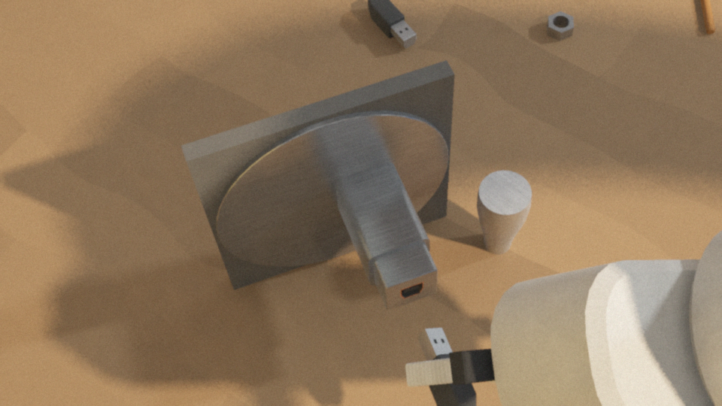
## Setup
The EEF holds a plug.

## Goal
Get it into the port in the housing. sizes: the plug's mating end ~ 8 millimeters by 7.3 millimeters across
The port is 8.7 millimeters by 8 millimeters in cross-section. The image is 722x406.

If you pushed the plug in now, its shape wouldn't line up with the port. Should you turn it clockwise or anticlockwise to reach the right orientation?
Turn it anticlockwise.
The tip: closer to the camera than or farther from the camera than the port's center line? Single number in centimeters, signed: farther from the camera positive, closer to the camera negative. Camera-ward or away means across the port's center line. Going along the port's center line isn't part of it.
0.02
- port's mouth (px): (411, 290)
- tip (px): (428, 332)
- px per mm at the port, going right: 2.6
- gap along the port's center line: 1.82 cm
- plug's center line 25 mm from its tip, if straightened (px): (454, 392)
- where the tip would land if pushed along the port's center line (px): (410, 291)
